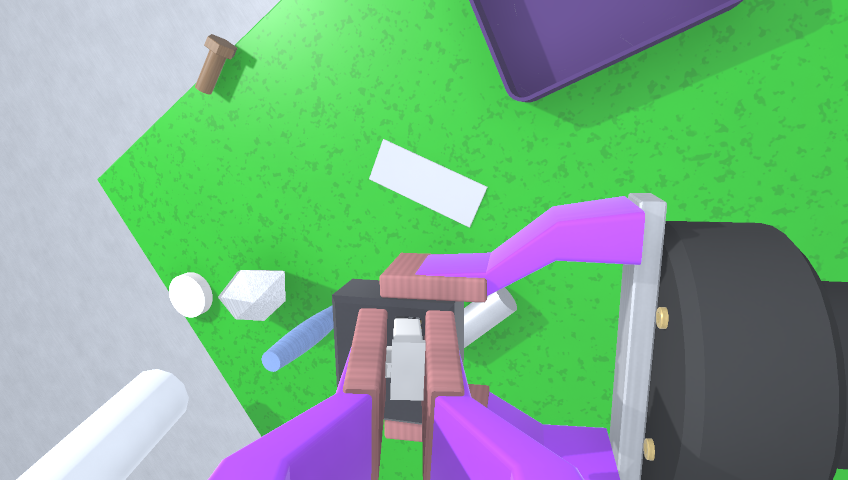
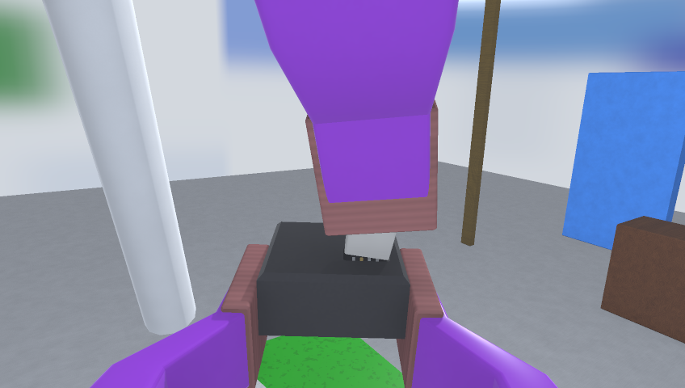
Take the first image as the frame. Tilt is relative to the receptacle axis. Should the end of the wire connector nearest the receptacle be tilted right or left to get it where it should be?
right
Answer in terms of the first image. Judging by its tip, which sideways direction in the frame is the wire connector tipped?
Left
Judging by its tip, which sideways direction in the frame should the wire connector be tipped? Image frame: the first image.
Right
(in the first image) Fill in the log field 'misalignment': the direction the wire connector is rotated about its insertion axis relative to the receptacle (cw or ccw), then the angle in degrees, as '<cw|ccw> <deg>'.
cw 2
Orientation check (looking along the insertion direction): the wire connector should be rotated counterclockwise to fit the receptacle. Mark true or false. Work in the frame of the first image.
True
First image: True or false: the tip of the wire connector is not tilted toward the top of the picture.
True
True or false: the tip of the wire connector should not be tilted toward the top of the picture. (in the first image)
False
